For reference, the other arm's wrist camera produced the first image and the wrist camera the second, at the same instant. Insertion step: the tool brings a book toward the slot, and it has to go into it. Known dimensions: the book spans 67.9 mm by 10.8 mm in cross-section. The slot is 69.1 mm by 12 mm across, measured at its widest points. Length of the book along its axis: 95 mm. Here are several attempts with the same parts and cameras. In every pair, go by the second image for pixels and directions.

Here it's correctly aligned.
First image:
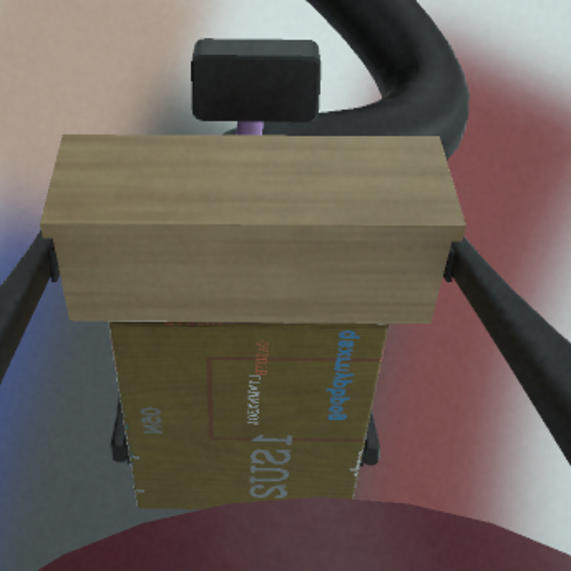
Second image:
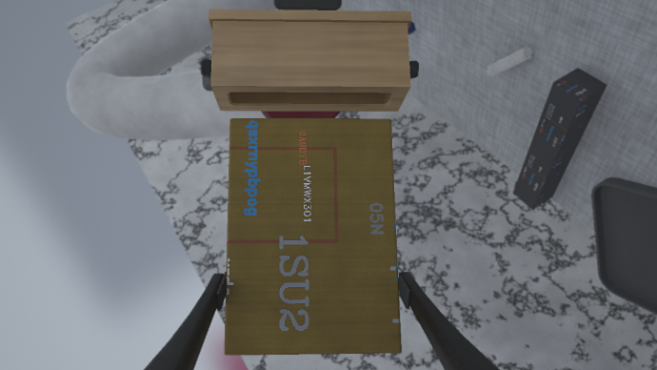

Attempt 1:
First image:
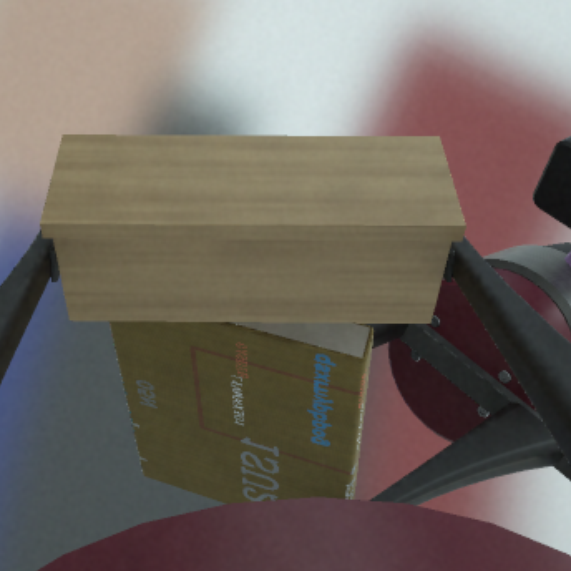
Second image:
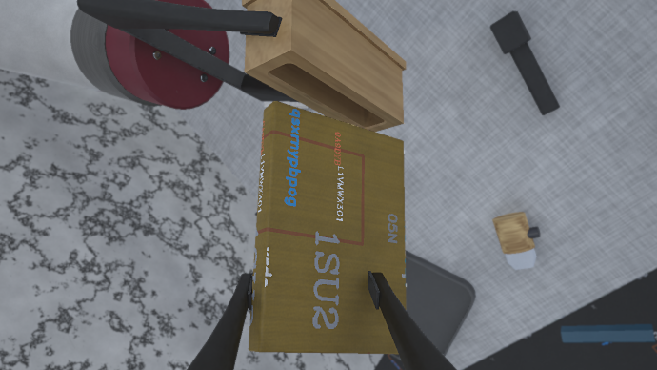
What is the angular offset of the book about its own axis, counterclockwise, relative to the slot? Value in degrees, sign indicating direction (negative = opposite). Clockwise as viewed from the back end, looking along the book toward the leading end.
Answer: 19.1

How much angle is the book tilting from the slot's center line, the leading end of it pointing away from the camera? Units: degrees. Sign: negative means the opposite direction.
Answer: 1.9

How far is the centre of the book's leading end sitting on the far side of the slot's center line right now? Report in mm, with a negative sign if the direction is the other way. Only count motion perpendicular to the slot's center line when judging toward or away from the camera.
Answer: 3.0

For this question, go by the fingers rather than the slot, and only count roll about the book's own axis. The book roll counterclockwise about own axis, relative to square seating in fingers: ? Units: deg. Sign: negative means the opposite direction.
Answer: -29.5
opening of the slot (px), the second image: (333, 100)
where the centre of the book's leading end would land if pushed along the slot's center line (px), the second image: (338, 103)
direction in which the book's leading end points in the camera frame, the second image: [0.03, -0.97, 0.24]
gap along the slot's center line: 10.5 mm
